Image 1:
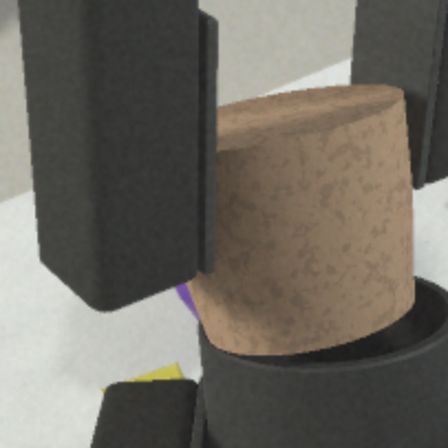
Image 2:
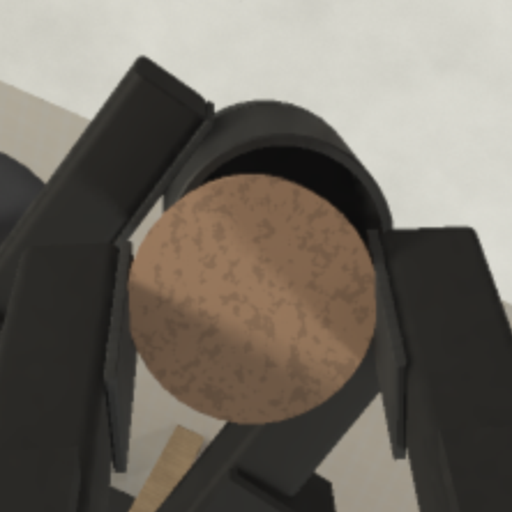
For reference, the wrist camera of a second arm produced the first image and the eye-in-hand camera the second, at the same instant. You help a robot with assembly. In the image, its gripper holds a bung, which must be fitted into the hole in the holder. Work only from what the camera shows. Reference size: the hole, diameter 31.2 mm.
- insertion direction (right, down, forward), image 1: [0.05, 0.93, 0.36]

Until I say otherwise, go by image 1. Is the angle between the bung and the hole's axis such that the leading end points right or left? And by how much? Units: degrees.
right, 7°

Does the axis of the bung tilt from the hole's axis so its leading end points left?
no
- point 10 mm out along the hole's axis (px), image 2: (287, 265)

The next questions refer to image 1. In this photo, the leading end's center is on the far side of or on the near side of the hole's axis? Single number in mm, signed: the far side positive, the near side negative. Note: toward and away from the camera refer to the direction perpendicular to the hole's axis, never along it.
-4.7

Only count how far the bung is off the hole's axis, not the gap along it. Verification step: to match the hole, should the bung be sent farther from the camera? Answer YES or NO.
YES

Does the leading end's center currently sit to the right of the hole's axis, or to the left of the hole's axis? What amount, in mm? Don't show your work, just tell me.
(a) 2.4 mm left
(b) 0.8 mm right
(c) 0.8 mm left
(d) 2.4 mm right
a

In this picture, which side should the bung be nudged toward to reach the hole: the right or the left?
It should be nudged toward the right.
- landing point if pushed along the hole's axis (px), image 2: (249, 263)
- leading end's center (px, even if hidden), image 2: (250, 267)
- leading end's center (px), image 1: (310, 312)
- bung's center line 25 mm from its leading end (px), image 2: (252, 300)
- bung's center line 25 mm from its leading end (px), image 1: (272, 121)
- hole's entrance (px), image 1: (329, 312)

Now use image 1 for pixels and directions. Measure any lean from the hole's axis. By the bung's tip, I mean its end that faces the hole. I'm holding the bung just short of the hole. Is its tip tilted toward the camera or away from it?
Toward the camera.

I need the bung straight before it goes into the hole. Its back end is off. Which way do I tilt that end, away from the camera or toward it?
Toward the camera.
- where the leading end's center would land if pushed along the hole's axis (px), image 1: (311, 328)
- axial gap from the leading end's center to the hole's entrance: 2.1 mm
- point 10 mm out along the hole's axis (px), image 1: (325, 241)
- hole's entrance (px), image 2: (280, 247)

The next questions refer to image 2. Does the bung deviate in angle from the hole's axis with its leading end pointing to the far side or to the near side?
far side

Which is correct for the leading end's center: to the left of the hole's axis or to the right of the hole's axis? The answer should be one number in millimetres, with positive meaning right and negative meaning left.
-5.2

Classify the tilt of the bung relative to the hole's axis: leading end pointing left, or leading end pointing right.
right

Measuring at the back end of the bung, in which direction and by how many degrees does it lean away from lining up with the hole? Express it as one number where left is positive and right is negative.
+2°
